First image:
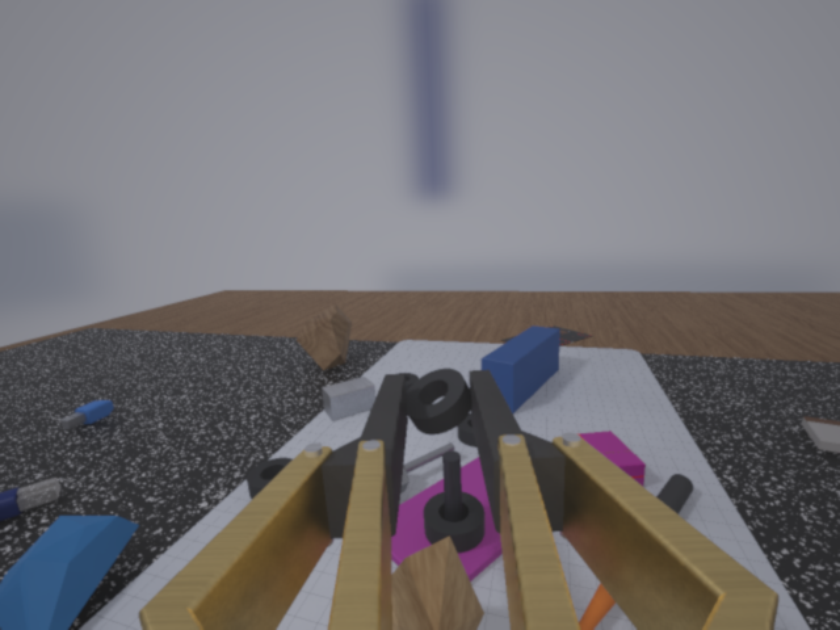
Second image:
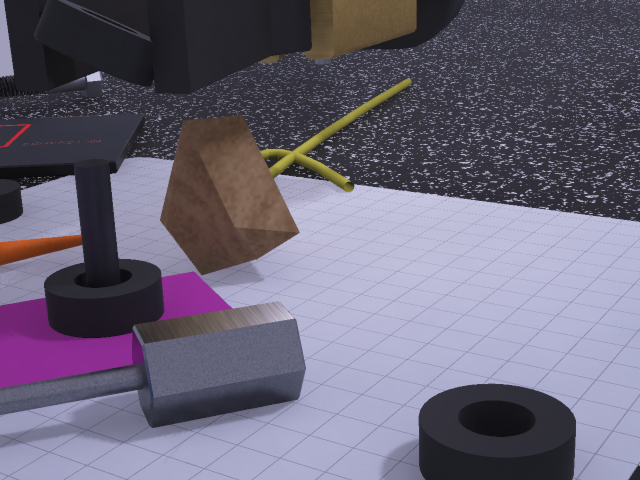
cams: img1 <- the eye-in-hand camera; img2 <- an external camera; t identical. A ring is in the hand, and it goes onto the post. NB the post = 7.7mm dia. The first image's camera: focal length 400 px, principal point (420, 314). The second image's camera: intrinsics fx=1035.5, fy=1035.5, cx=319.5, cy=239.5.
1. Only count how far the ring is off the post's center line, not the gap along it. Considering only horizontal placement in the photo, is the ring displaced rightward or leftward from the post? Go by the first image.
It's displaced leftward.
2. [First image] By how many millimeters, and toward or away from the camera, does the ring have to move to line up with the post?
1 mm away from the camera.
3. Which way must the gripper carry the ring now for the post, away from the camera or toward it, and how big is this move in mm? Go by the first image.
Away from the camera, 1 mm.
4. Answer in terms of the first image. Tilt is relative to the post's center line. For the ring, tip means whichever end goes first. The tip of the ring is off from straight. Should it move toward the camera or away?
toward
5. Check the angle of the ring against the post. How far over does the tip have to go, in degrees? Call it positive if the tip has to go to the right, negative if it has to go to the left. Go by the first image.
-22.2°
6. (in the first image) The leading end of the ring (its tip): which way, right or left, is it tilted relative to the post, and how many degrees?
Right, 22.2°
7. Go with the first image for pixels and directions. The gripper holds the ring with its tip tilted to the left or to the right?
The tip is tilted to the right.
